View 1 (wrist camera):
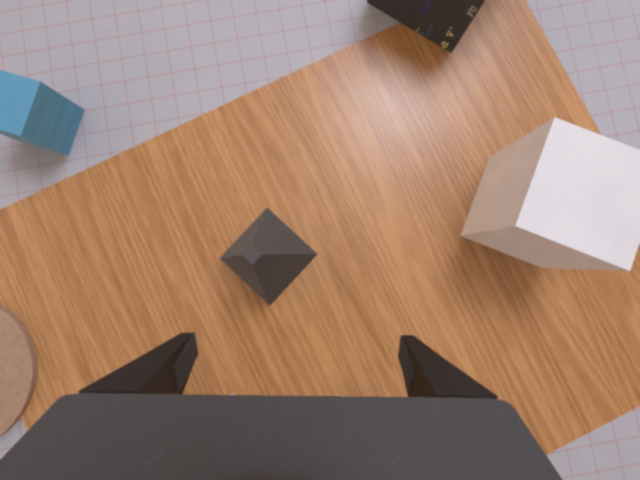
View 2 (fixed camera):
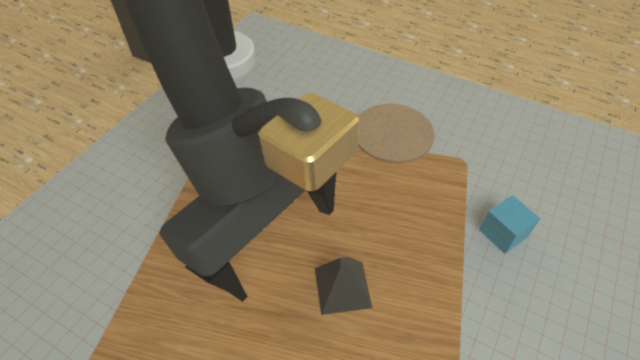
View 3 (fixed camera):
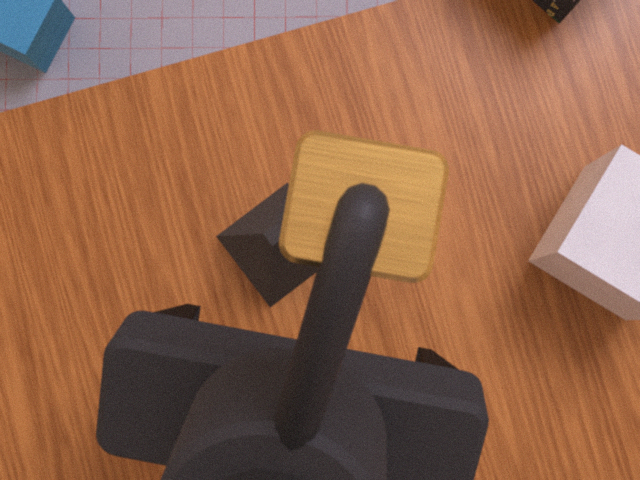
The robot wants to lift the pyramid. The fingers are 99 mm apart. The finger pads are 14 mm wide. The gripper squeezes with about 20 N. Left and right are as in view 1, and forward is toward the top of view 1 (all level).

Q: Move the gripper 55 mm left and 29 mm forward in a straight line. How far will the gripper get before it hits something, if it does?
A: All the way
